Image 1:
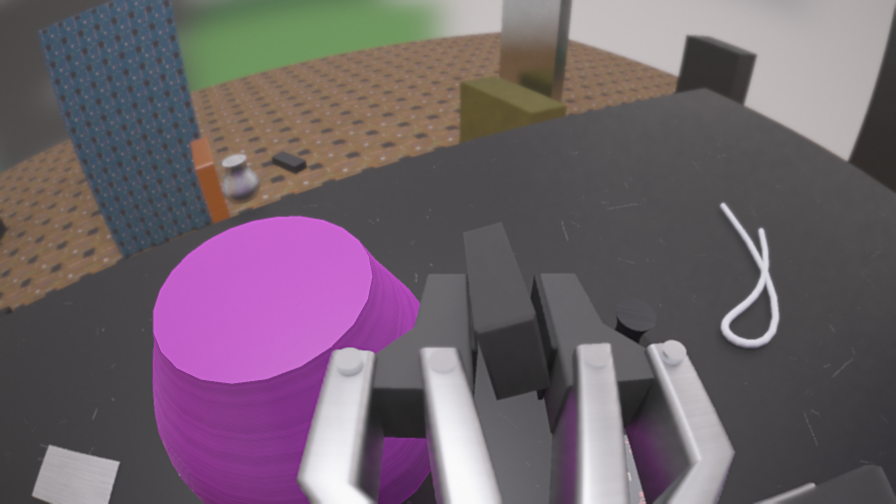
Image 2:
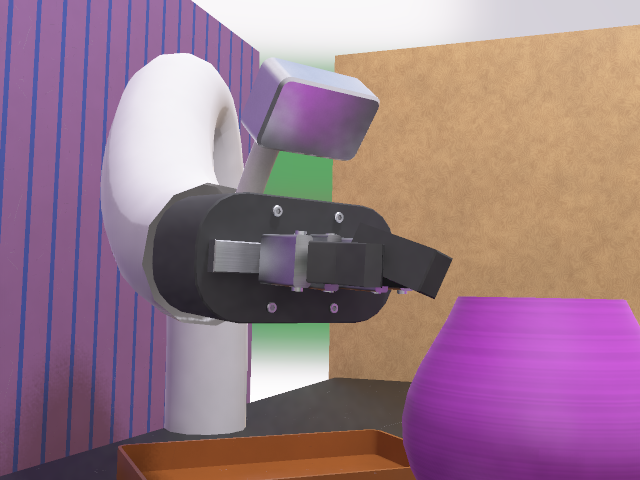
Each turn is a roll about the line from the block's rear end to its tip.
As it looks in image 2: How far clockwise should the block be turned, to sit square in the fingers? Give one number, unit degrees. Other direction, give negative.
-17

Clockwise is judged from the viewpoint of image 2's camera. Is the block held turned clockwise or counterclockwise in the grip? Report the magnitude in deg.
17° clockwise
